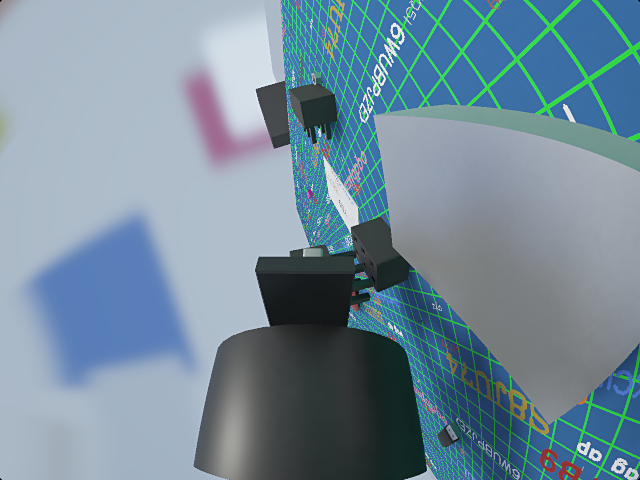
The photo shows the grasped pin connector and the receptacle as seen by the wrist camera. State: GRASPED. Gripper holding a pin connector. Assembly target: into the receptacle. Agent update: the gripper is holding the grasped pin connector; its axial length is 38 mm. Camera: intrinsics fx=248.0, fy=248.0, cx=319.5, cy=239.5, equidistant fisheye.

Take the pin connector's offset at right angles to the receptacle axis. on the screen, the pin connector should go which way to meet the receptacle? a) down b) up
b
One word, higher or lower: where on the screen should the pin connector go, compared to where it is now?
higher
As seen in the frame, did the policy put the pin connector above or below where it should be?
Below
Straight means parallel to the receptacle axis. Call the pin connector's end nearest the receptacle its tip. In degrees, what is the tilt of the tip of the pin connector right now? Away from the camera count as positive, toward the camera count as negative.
+9°
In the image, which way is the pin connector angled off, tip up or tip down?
Tip down
